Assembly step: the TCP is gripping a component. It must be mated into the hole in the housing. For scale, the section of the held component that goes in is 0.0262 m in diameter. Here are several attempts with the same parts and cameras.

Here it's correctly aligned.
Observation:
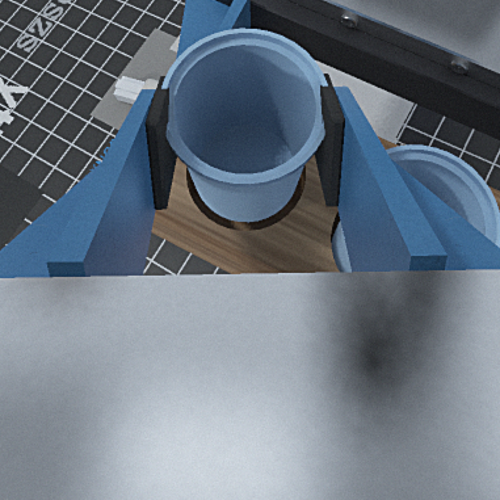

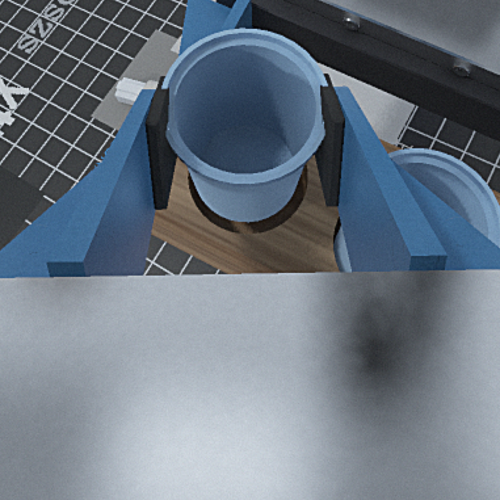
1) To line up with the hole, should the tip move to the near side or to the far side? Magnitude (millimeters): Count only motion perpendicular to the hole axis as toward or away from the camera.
0.8 mm to the near side
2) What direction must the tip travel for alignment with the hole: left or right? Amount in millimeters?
0.5 mm right
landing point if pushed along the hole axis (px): [246, 171]

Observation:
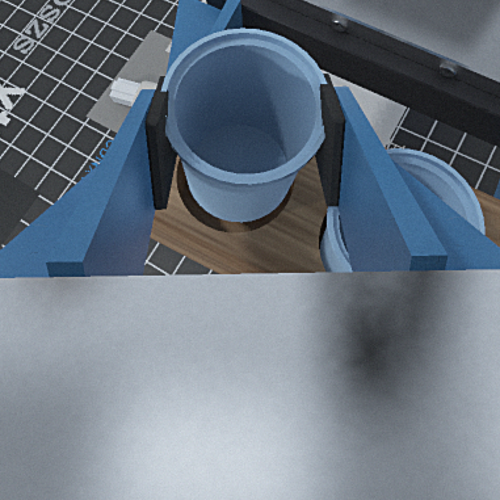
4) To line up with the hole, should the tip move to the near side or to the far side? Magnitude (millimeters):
0.0 mm
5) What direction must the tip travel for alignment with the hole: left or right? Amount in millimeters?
1.0 mm left
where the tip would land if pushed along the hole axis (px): [239, 174]

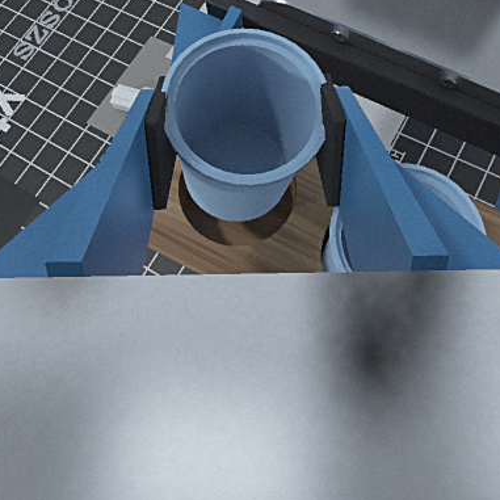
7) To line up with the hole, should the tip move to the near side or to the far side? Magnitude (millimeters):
3.3 mm to the near side
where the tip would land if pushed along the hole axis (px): [237, 174]

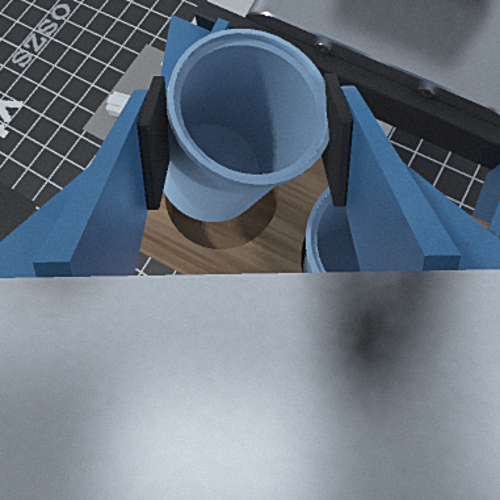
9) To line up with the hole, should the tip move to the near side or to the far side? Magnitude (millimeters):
2.7 mm to the near side
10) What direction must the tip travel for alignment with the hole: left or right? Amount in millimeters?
1.7 mm right
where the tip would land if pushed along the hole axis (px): [213, 184]

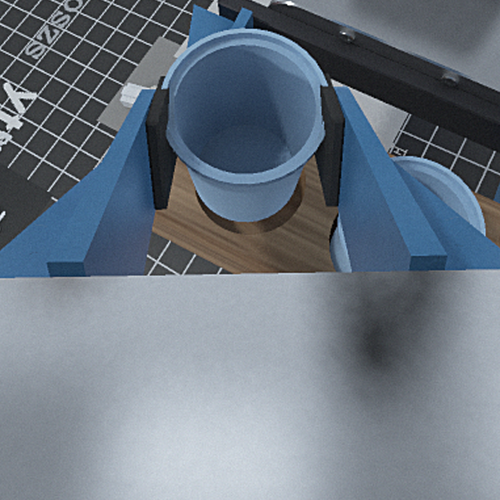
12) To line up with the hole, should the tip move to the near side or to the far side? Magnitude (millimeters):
1.3 mm to the far side
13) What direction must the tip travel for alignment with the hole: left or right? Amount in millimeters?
1.1 mm right
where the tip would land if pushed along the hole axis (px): [245, 184]

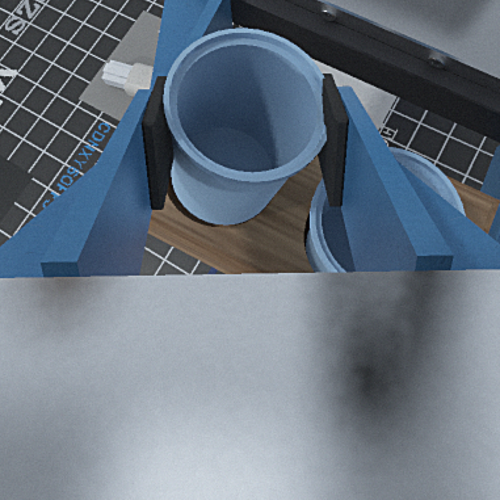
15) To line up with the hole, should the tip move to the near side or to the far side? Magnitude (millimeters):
2.1 mm to the far side
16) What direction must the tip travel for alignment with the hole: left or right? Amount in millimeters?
0.5 mm left
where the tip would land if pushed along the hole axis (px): [224, 176]
